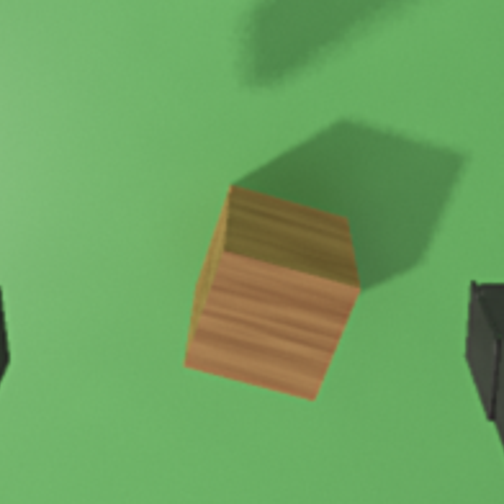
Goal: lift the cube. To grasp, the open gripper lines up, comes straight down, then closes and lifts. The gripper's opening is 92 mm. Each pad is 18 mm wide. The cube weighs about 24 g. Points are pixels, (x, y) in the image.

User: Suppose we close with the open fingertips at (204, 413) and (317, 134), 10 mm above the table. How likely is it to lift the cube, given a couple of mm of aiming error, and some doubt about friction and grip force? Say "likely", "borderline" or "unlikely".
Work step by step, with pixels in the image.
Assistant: Way in: clear.
The fingers overlap it by 24 mm from their tips.
Width at the pads: 33 mm
Once gripped, the pads press on it head-on.
Weight: about 24 g
Center of mass: (270, 287), 2 mm horizontally from the middle of where it's gripped
The pads can hold that.
Answer: likely
